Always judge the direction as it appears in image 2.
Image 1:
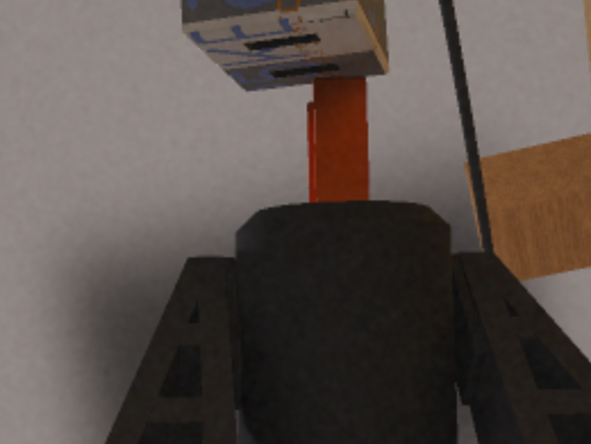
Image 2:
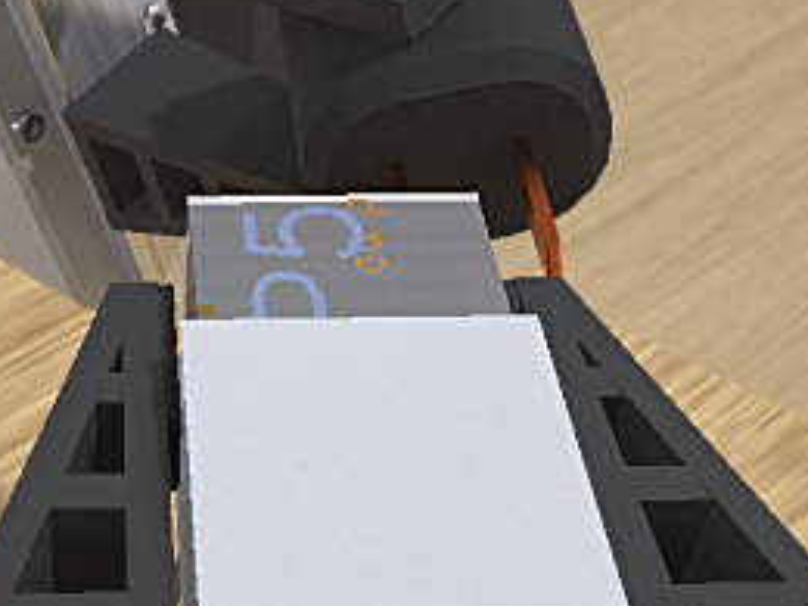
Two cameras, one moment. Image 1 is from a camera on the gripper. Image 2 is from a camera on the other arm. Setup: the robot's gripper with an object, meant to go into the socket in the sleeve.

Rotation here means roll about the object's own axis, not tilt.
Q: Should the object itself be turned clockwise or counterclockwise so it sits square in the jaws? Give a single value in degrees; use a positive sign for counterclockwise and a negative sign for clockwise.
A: 3

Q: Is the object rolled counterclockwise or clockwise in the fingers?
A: Clockwise
